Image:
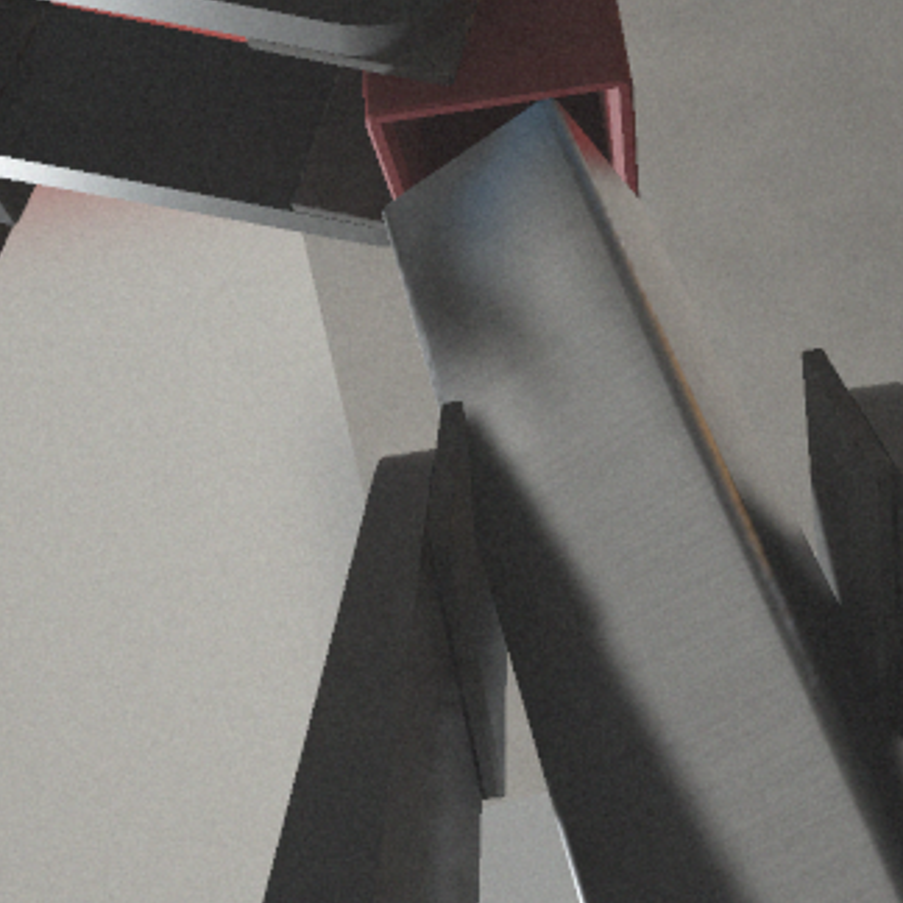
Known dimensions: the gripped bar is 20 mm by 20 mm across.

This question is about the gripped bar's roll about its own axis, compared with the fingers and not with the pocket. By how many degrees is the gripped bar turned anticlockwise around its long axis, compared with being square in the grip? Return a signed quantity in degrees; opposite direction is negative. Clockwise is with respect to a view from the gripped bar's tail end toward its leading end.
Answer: +24
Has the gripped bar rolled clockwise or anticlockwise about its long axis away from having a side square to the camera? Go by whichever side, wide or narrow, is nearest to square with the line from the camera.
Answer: anticlockwise
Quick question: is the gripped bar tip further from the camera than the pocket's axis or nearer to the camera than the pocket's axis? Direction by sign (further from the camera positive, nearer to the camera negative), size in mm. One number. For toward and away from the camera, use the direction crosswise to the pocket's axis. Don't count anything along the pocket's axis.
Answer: -3
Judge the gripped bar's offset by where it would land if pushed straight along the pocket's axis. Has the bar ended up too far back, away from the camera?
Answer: No
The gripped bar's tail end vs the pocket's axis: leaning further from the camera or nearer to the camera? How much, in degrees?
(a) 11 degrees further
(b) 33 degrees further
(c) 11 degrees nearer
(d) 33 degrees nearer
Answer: c
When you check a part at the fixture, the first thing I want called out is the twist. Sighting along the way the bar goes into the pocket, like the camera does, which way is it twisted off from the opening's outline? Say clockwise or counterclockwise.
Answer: counterclockwise
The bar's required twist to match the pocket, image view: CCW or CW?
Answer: CW
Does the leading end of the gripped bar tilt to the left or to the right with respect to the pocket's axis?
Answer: left
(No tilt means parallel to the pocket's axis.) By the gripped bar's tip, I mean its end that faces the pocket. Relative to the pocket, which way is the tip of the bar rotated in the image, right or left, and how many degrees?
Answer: Left, 10 degrees
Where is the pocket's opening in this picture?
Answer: x=514, y=176
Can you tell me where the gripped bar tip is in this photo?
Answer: x=517, y=210
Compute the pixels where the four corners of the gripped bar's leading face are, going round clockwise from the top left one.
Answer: x=375, y=212, x=551, y=92, x=647, y=209, x=489, y=310
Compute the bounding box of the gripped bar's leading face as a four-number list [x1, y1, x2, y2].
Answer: [375, 92, 647, 310]
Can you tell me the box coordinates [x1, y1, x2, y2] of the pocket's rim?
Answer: [391, 95, 619, 245]
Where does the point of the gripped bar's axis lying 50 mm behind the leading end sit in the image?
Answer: x=697, y=668
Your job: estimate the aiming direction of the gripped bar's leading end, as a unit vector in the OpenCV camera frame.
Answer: [-0.29, -0.73, 0.62]
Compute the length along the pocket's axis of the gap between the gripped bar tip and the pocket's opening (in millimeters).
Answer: 6 mm
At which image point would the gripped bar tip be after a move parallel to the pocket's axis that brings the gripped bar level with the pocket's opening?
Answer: x=511, y=158
